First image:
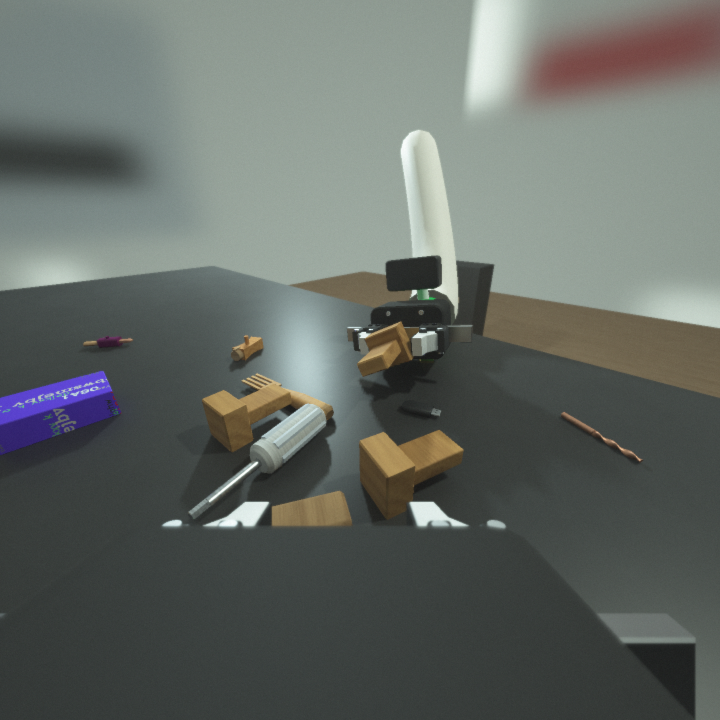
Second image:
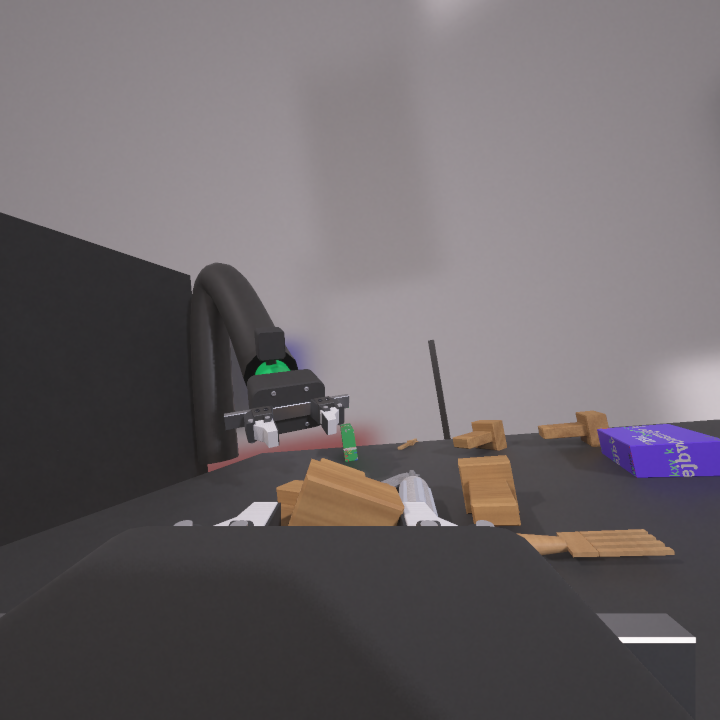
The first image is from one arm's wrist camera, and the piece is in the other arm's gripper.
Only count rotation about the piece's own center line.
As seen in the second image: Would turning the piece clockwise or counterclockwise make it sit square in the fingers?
Counterclockwise
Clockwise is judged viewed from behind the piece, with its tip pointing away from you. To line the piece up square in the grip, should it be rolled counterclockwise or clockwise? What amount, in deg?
Counterclockwise, 20 degrees
